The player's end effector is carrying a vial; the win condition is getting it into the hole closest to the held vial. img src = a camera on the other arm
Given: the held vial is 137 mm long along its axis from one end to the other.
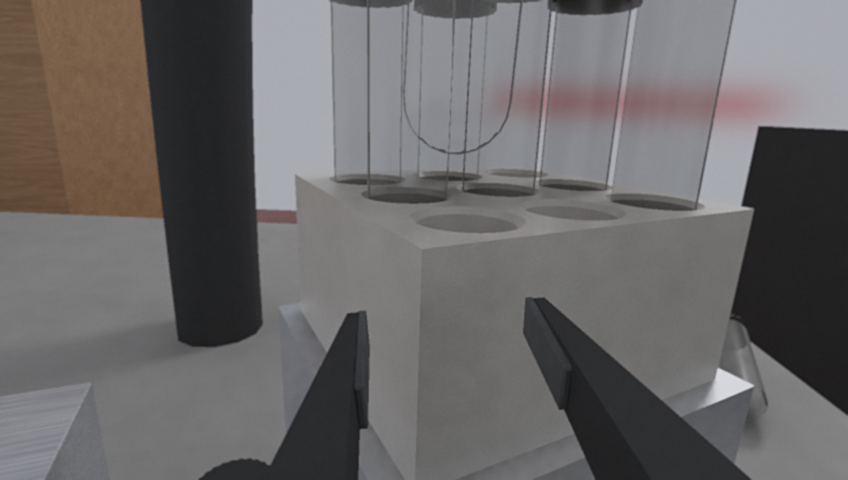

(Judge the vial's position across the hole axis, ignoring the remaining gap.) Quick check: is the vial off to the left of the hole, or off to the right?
It's off to the left.

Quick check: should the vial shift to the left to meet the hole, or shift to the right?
It should shift to the right.

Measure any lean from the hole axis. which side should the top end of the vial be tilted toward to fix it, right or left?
left

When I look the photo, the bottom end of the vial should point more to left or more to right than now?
right

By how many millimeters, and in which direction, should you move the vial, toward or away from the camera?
3.0 mm away from the camera

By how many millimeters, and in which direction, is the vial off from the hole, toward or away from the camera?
3.0 mm toward the camera

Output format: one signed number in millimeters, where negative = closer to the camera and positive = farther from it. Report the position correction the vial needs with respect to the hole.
3.0
